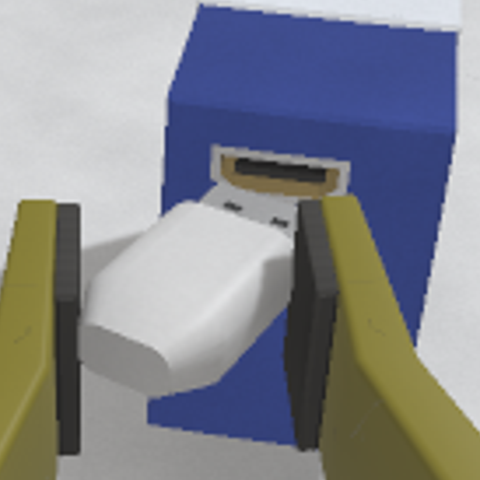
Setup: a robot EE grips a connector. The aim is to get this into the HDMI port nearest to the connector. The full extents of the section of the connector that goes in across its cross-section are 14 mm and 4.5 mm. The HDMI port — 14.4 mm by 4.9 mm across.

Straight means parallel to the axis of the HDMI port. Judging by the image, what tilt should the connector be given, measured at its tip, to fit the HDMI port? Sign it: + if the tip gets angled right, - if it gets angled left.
-21°

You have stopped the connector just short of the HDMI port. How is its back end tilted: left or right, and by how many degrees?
Left, 21°

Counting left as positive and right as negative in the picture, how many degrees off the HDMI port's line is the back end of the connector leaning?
21°

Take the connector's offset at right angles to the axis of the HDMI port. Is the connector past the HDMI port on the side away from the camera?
Yes

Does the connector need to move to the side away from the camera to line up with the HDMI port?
No
